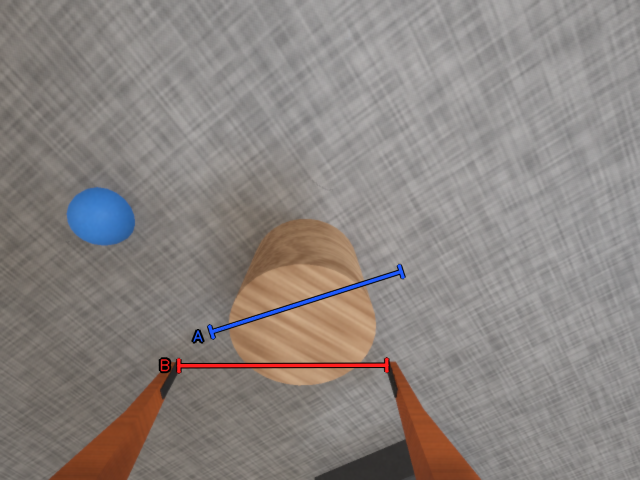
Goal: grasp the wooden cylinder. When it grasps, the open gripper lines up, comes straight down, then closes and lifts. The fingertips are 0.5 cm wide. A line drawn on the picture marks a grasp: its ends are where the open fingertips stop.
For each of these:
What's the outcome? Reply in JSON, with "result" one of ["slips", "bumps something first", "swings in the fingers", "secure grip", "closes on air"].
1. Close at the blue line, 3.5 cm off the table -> {"result": "secure grip"}
